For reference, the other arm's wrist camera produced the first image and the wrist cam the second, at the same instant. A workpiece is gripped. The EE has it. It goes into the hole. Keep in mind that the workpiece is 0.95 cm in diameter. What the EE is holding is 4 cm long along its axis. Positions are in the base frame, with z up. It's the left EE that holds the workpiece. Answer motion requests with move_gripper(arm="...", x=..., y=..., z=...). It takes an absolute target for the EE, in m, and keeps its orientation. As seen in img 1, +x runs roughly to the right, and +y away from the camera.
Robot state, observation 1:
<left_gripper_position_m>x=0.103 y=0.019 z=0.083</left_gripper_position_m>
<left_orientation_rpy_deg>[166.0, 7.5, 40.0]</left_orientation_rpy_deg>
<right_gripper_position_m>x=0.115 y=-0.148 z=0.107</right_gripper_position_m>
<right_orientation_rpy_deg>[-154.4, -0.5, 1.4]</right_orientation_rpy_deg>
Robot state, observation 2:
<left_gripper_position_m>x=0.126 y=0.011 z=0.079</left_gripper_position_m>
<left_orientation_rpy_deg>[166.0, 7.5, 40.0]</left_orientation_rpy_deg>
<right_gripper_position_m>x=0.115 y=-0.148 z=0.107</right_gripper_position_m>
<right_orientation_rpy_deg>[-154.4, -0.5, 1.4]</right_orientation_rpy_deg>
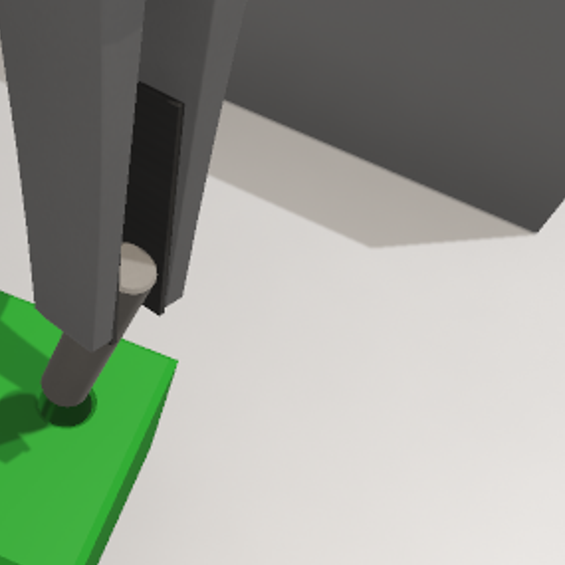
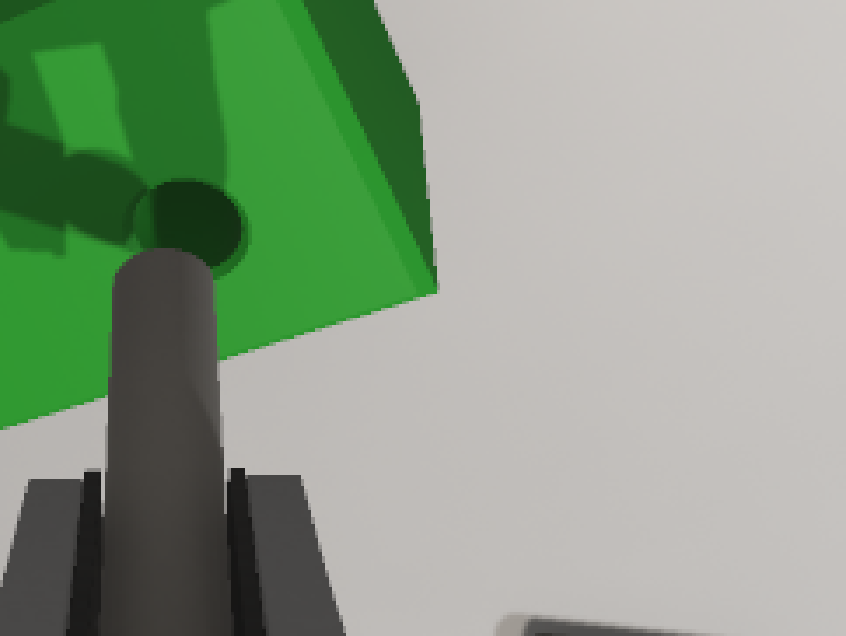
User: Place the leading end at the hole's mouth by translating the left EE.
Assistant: move_gripper(arm="left", x=0.127, y=0.012, z=0.071)
